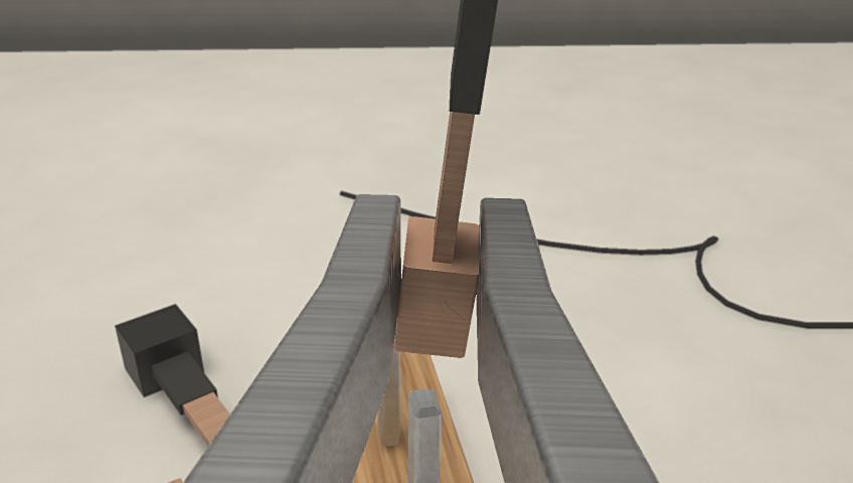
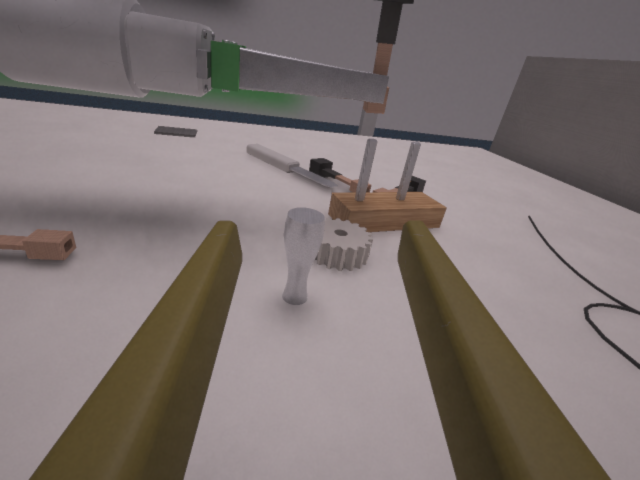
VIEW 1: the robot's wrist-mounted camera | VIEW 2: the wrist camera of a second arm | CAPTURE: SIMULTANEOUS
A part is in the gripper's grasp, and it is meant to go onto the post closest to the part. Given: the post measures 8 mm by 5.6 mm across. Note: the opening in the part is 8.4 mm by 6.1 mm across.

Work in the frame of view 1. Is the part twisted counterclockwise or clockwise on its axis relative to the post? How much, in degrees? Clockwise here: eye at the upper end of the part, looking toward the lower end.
Clockwise, 14°
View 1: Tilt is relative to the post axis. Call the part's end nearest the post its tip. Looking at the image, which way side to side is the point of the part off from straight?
Left
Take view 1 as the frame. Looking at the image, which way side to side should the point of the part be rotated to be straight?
Right
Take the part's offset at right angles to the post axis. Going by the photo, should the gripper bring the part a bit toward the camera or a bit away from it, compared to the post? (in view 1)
A bit away from the camera, 5 mm.
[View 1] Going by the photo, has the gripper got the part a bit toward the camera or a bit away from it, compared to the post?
A bit toward the camera, 5 mm.
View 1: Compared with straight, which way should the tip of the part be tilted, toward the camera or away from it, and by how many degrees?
Toward the camera, 4°
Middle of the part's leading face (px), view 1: [430, 327]
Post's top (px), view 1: [424, 398]
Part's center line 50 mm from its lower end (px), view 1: [468, 70]
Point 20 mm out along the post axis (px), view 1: [425, 317]
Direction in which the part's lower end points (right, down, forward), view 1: [-0.11, 0.81, 0.58]
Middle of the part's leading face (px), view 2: [373, 111]
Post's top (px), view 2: [372, 139]
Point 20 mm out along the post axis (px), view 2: [378, 113]
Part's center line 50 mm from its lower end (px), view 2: [386, 37]
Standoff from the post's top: 2.1 cm
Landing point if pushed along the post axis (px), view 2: [367, 138]
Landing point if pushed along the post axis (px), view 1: [429, 415]
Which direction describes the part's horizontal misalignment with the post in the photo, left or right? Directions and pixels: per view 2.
Left
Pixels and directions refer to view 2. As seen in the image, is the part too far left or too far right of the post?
Too far left
